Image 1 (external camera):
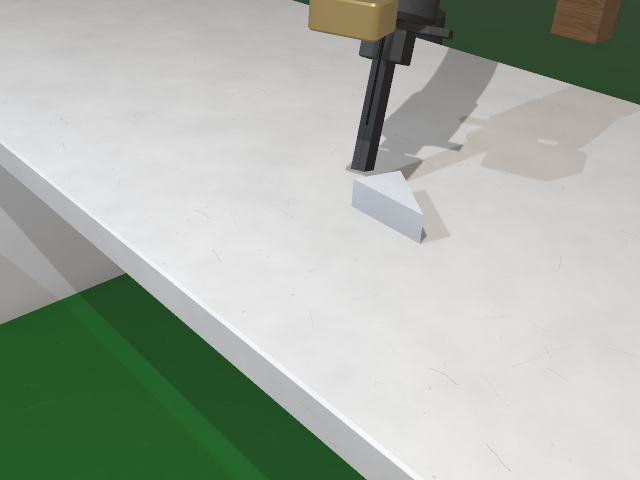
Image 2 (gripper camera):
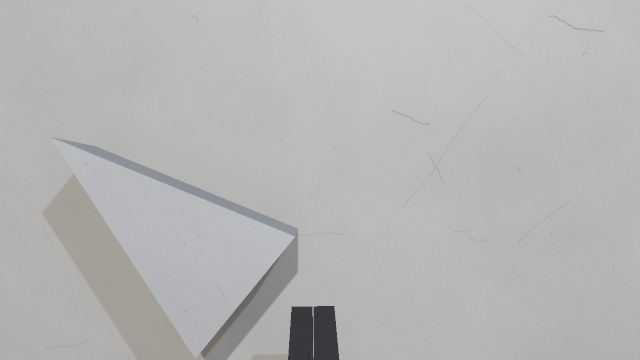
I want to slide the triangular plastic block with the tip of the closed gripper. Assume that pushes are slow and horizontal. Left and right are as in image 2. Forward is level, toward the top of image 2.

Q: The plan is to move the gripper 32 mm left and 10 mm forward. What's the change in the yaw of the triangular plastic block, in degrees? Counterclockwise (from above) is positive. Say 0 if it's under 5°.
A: -17

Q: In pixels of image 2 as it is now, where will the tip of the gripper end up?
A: [198, 305]

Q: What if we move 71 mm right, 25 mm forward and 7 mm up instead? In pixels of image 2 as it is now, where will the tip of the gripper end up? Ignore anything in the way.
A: [582, 255]

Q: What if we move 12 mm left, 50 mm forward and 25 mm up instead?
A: [260, 154]

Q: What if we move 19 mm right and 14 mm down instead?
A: [373, 324]
